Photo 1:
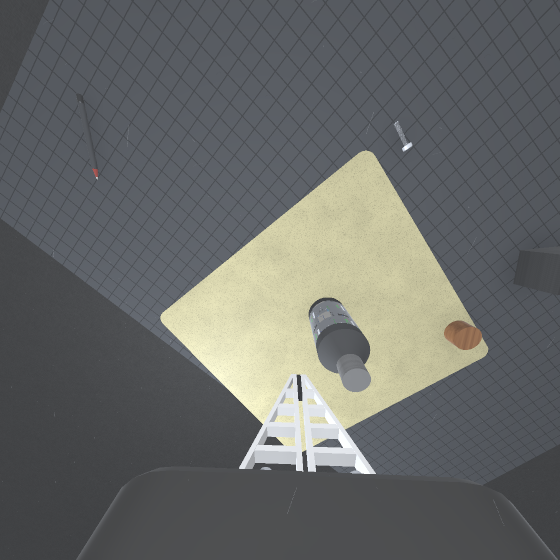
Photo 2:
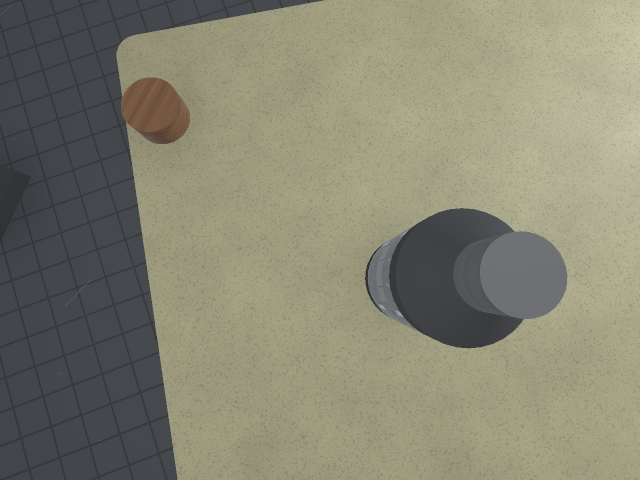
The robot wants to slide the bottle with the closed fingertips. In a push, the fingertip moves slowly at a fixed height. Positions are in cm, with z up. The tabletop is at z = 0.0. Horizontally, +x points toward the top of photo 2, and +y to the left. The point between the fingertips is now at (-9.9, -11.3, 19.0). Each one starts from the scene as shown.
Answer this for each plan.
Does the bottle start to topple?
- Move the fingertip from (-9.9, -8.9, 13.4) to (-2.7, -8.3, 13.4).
Yes
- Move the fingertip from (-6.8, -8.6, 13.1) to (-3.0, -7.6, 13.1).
Yes
